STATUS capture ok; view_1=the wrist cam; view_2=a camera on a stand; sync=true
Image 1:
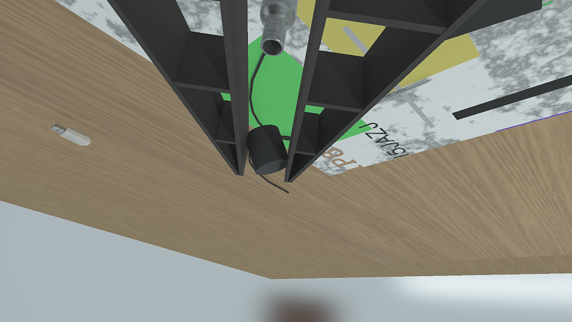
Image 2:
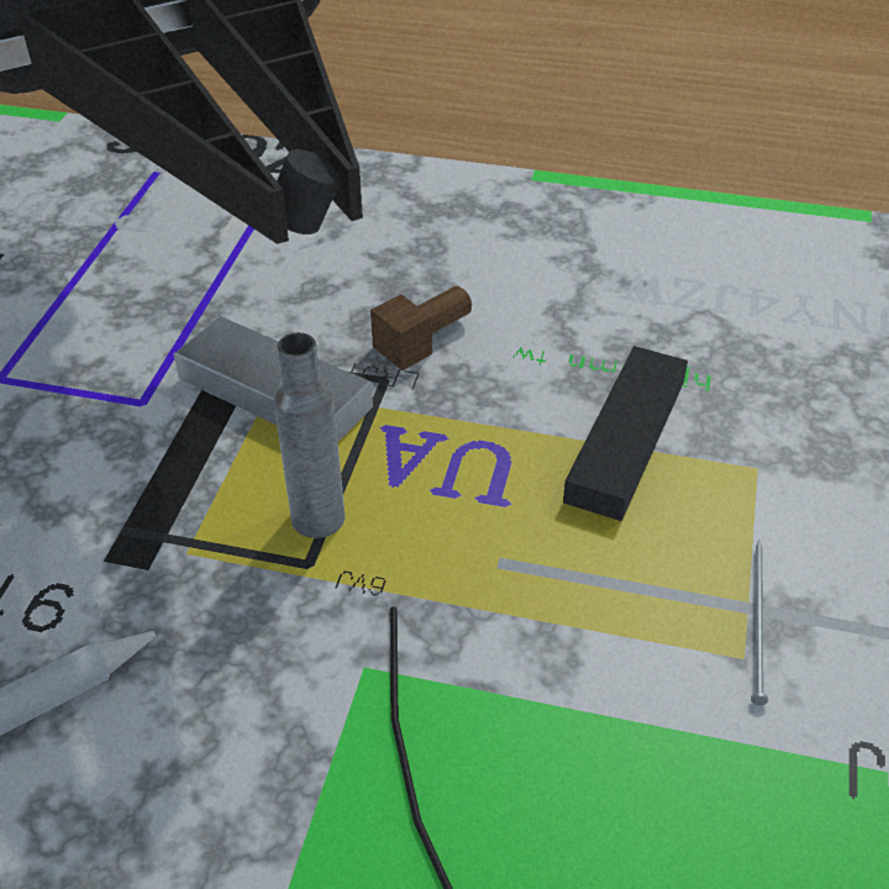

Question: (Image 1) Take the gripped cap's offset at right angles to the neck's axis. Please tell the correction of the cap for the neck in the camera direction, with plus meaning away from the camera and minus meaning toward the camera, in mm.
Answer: -4.0 mm
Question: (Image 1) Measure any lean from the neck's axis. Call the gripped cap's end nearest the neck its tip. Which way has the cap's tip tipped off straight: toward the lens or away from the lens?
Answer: Toward the lens, by 4.7°.
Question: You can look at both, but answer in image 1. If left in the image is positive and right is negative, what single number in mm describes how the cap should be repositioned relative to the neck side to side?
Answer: +2.2 mm
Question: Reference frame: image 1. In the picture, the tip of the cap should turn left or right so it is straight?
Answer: right
